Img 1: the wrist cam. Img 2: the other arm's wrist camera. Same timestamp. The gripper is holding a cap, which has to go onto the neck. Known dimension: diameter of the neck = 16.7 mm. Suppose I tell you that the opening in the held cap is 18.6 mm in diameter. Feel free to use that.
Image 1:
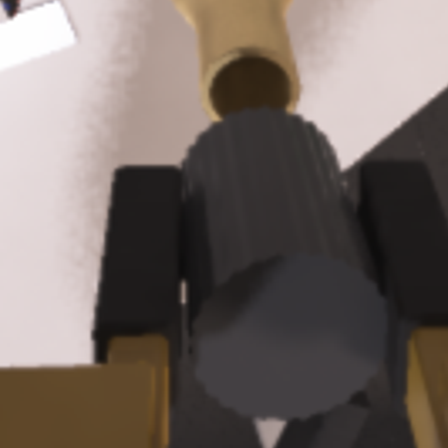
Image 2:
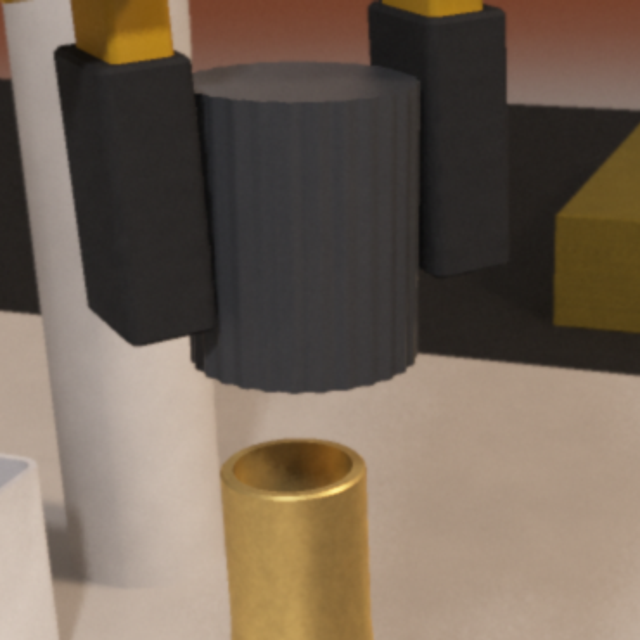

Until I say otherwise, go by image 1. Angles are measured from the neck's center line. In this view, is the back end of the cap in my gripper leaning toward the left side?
No
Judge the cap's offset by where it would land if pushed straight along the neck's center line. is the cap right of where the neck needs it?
no
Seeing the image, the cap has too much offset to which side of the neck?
The left
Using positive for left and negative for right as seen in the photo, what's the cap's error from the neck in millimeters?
+1 mm
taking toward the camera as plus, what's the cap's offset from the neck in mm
-5 mm
